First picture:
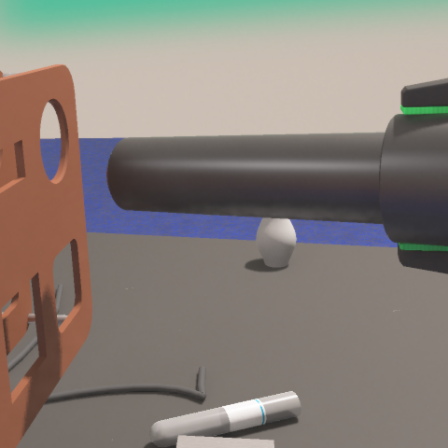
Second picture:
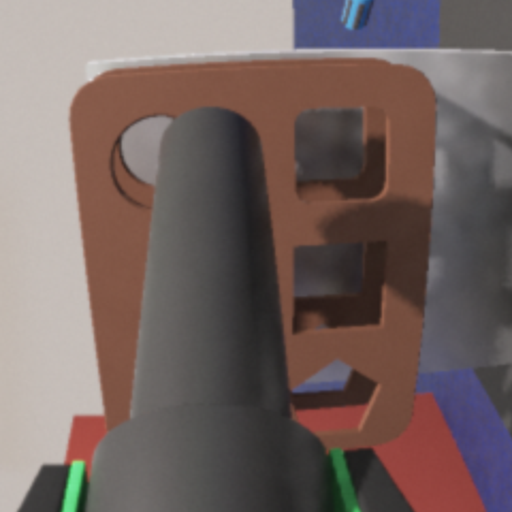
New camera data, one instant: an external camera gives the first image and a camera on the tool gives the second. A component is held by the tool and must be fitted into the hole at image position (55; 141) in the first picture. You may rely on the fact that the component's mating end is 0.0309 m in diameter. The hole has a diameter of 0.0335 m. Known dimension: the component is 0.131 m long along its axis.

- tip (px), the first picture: [125, 173]
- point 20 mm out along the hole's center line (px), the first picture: [101, 140]
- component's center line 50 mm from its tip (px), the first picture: [233, 175]
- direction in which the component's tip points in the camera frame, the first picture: [-0.80, -0.02, 0.60]
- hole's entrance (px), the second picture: [160, 164]
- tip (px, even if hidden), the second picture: [210, 148]
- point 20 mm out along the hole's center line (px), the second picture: [158, 178]
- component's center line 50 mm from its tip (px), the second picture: [211, 256]
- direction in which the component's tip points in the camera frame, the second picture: [0.05, -0.65, 0.76]
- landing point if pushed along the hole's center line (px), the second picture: [207, 133]
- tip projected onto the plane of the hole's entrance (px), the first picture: [66, 174]

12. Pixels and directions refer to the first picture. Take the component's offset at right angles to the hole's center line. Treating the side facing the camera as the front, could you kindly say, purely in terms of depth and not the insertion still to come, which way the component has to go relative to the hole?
Toward the front

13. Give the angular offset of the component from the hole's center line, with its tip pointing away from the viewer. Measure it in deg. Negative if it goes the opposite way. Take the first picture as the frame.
20

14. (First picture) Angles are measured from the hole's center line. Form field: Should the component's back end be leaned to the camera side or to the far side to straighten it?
The back end should be leaned 20° to the far side.

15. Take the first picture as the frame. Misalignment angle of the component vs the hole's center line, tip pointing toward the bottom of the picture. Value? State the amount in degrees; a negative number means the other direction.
-1

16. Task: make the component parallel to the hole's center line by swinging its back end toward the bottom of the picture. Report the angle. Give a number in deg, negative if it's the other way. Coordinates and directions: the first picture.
-1

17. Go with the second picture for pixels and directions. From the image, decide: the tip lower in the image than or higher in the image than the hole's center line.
higher

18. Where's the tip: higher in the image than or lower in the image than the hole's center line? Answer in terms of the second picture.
higher

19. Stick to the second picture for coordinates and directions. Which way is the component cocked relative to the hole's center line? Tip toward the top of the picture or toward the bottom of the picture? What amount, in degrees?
up, 20°

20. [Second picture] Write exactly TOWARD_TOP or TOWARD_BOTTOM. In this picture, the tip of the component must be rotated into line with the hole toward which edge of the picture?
TOWARD_BOTTOM
